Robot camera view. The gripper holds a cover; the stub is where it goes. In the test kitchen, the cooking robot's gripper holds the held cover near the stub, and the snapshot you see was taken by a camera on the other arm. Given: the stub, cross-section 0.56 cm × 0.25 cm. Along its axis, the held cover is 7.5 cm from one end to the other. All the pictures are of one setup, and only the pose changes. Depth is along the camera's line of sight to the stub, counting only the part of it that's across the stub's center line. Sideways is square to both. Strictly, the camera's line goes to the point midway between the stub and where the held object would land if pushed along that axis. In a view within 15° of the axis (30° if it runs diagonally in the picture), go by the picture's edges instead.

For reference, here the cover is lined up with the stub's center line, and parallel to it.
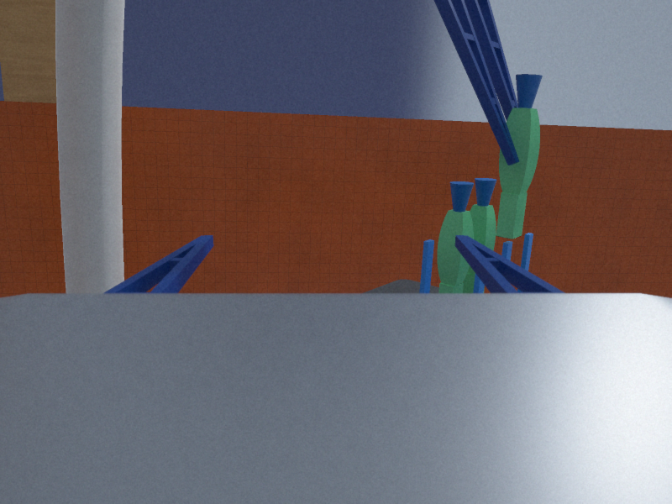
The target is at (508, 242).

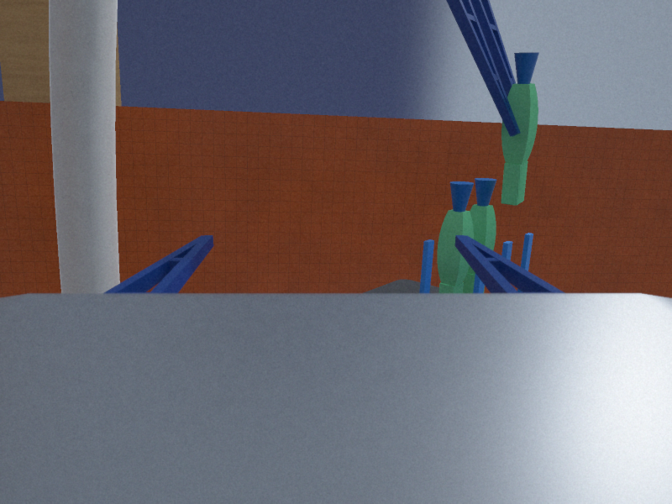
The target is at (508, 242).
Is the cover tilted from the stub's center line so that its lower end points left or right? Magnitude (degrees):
Right, 1.6 degrees
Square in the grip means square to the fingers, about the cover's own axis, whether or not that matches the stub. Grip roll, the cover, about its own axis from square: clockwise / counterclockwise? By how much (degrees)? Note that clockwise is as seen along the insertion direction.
0.0 degrees
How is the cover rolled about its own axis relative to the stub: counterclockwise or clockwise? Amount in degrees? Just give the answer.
Counterclockwise, 3.4 degrees
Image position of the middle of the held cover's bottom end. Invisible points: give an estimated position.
(512, 202)

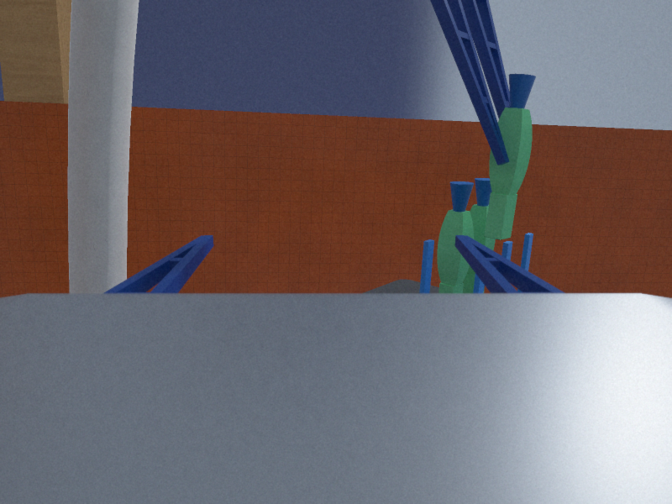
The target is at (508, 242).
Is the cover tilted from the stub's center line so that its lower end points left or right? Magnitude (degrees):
Left, 1.8 degrees
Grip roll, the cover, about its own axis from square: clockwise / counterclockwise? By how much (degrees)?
0.0 degrees
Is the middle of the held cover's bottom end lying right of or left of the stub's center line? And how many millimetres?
Left, 5 mm
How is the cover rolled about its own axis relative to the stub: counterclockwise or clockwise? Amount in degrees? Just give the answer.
Clockwise, 2.3 degrees
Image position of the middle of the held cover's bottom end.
(497, 237)

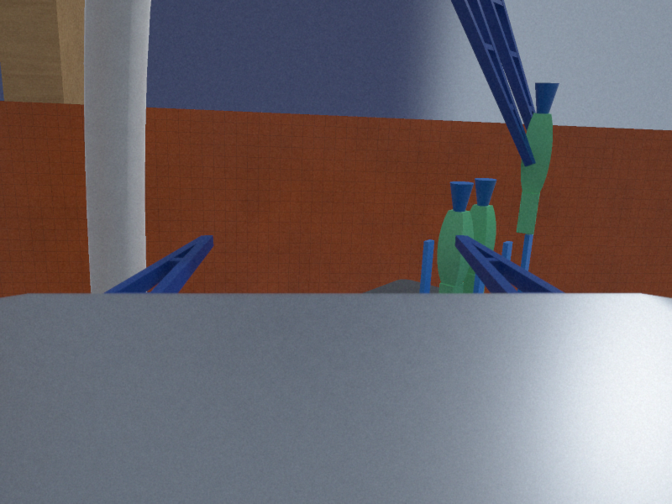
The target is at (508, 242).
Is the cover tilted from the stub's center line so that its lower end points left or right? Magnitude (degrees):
Left, 0.6 degrees
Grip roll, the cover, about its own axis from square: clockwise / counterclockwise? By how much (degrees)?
Counterclockwise, 18.3 degrees
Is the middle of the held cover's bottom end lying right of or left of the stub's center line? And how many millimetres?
Right, 8 mm
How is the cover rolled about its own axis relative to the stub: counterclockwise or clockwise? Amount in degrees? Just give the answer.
Counterclockwise, 18.3 degrees
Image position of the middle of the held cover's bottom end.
(525, 231)

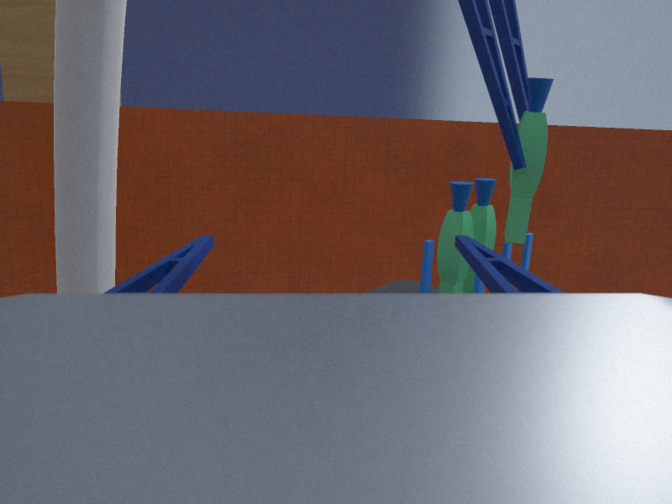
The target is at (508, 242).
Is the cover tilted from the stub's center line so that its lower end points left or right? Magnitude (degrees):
Left, 1.7 degrees
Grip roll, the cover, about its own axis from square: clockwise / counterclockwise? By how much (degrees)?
Counterclockwise, 26.7 degrees
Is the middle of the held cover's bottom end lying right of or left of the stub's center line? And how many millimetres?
Right, 3 mm
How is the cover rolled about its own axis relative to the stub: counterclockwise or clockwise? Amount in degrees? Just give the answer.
Counterclockwise, 26.6 degrees
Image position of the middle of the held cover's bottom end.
(514, 240)

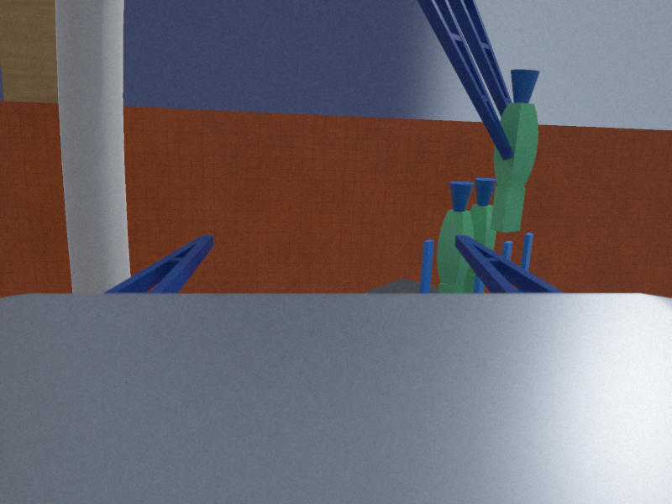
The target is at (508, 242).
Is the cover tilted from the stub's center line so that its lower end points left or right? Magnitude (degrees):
Left, 0.2 degrees
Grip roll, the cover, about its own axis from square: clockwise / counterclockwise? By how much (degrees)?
Clockwise, 23.6 degrees
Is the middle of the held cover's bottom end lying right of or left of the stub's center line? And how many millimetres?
Left, 2 mm
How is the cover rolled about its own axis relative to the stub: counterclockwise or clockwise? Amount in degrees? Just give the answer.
Clockwise, 23.6 degrees
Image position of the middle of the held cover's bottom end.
(504, 230)

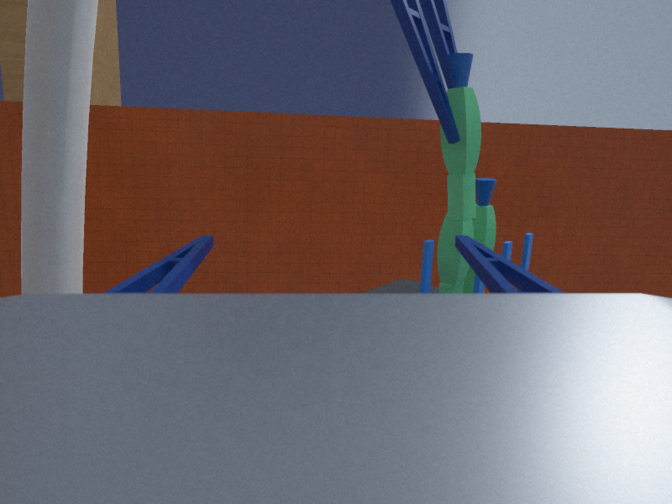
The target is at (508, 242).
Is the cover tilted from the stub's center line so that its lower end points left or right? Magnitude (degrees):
Right, 6.6 degrees
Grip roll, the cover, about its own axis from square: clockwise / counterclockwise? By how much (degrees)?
Clockwise, 3.8 degrees
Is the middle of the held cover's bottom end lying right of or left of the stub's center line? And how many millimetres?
Left, 22 mm
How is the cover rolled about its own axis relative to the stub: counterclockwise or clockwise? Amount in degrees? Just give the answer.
Clockwise, 3.3 degrees
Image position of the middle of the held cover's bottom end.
(461, 219)

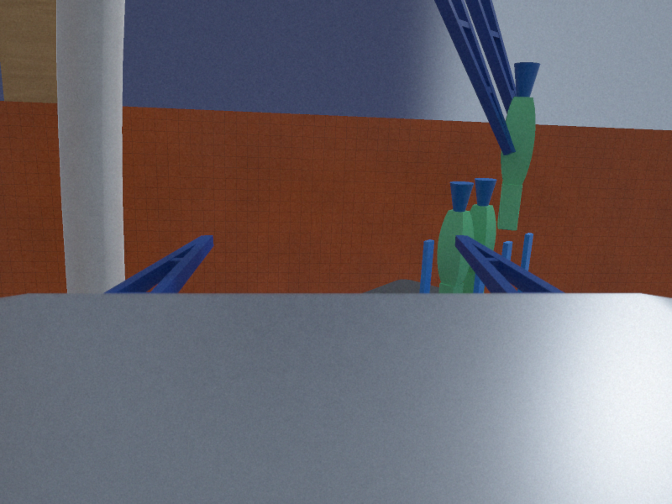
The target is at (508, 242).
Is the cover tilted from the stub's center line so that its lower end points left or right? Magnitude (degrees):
0.0 degrees
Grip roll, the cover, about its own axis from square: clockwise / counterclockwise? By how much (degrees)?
Counterclockwise, 24.9 degrees
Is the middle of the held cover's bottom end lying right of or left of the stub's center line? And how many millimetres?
Left, 1 mm
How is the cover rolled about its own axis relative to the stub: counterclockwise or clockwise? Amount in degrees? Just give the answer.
Counterclockwise, 24.1 degrees
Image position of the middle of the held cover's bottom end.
(506, 227)
